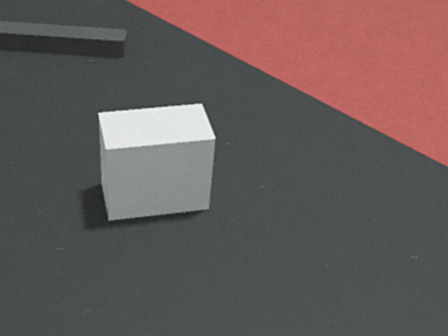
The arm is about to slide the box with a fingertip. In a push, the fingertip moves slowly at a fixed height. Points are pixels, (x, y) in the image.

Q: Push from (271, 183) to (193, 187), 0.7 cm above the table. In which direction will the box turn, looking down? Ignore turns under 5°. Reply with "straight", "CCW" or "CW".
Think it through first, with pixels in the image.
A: In the image, it goes mostly left.
The center of mass is at (155, 162). Projected to the push's height, it's at (154, 187).
The push's line passes through the center of mass.
Pushing left, through the center of mass, slides it with almost no turn.
Answer: straight
